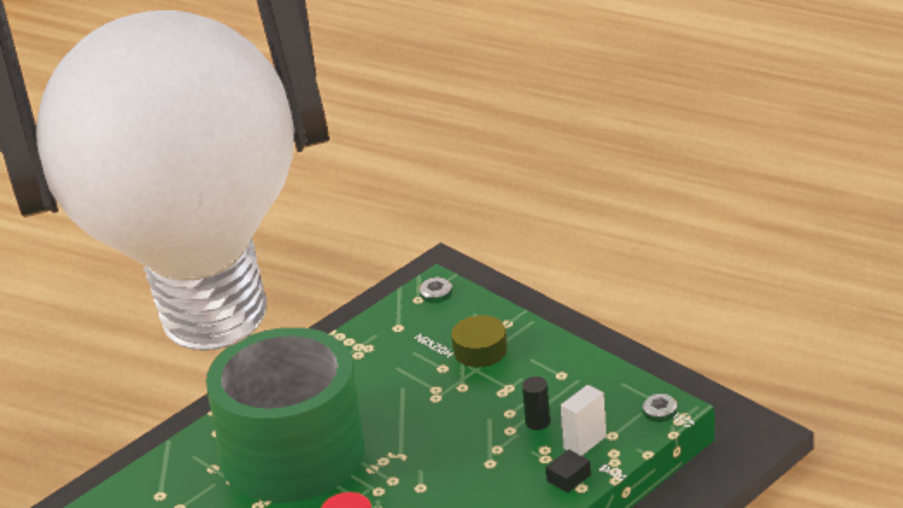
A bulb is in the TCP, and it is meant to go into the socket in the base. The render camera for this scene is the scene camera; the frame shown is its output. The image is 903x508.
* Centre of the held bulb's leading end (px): (214, 314)
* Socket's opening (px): (279, 371)
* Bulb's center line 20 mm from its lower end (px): (185, 204)
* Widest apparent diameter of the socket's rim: 117 px
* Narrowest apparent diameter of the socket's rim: 70 px
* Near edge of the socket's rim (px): (286, 406)
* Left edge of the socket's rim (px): (221, 382)
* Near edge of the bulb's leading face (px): (221, 350)
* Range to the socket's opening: 33.1 cm
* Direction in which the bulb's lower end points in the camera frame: [0.00, 0.73, 0.69]
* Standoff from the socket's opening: 15.4 mm
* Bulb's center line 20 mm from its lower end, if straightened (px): (191, 188)

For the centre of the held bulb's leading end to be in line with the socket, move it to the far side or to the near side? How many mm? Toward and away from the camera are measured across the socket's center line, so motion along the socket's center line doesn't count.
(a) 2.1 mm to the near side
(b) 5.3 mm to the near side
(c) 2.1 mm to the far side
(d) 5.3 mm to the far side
d

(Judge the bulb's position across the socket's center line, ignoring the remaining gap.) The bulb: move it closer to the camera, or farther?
Farther

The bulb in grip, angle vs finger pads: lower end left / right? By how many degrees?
0°

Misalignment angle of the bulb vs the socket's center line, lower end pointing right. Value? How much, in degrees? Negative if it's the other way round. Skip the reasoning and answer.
3

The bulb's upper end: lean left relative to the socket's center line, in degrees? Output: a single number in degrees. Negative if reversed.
3

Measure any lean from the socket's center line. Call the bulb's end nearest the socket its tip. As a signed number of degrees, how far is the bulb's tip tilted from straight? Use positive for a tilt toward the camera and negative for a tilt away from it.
-9°

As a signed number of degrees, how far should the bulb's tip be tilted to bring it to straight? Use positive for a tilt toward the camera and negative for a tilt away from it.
+9°

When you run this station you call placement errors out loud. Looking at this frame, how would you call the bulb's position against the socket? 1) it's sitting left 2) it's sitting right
1

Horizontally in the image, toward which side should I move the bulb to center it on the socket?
The right.
